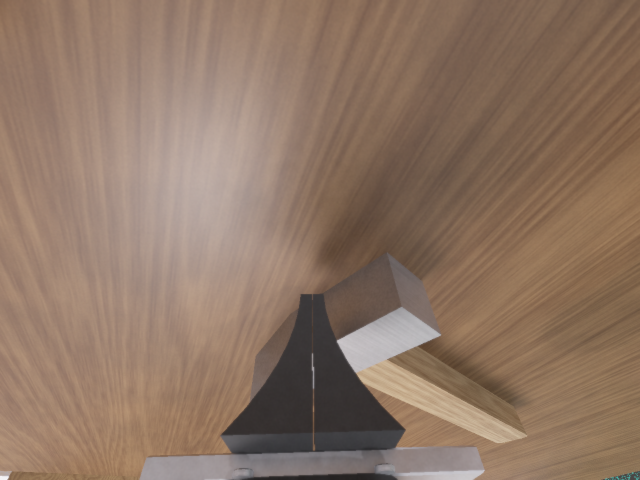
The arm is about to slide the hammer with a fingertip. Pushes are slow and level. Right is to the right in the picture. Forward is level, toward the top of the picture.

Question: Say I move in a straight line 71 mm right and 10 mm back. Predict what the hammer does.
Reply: It slides, and turns clockwise by about 35° (seen from above).

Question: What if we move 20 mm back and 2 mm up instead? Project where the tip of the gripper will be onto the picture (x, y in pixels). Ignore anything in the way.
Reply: [312, 334]

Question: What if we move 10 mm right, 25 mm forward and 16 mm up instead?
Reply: [344, 295]
